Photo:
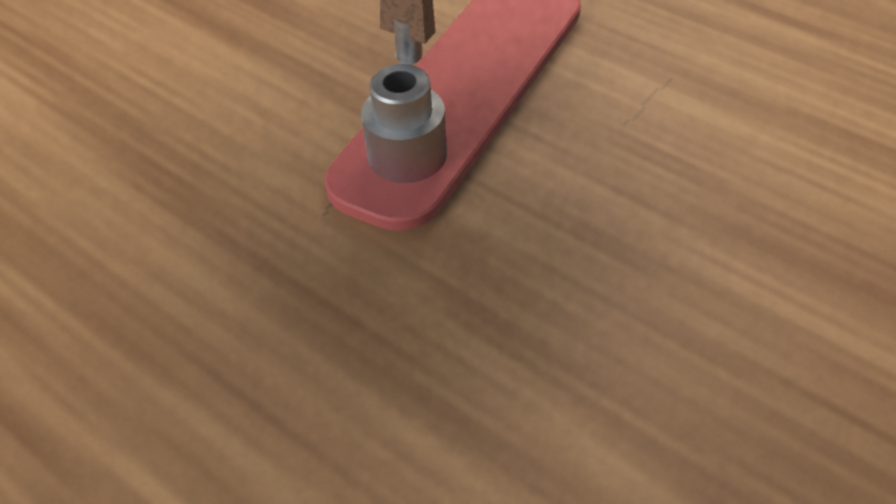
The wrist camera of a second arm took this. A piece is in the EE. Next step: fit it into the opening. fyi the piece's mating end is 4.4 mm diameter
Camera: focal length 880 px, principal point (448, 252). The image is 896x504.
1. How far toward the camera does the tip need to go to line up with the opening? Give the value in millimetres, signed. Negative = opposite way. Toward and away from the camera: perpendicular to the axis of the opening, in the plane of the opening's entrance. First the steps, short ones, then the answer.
Tip at (409, 56), opening at (399, 81)
Gap along the axis ≈ 0.2 mm
Pushed straight in, it lands at (409, 57)
Its miss has a component of 23.3 px away from the camera
Scale that way ≈ 3.94 px/mm
Offset = 23.3 / 3.94 = 5.9 mm
So: 5.9
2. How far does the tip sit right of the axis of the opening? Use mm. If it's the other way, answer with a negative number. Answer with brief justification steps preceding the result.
Tip at (409, 56), opening at (399, 81)
Gap along the axis ≈ 0.2 mm
Pushed straight in, it lands at (409, 57)
Its miss has a component of 12.0 px right
Scale that way ≈ 6.18 px/mm
Offset = 12.0 / 6.18 = 1.9 mm
So: 1.9
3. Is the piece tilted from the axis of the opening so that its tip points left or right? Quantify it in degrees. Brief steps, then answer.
Tip at (409, 56)
10 mm back along its center line: (406, 4)
If it were straight, that would be at (404, 4)
The difference has a component of 2.6 px right
At about 6.45 px/mm, that's 2.6 / 6.45 = 0.4 mm
Its top leans asin(0.4 / 10) = 2° that way, so its tip points left
So: 2° left
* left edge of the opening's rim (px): (383, 83)
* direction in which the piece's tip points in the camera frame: [0.00, 0.62, 0.78]
